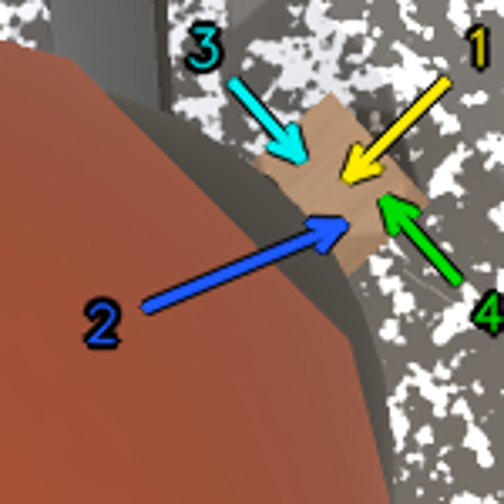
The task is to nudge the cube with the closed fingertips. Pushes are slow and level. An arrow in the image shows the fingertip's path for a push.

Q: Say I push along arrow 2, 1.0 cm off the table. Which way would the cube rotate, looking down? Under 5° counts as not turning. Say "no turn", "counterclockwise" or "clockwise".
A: counterclockwise
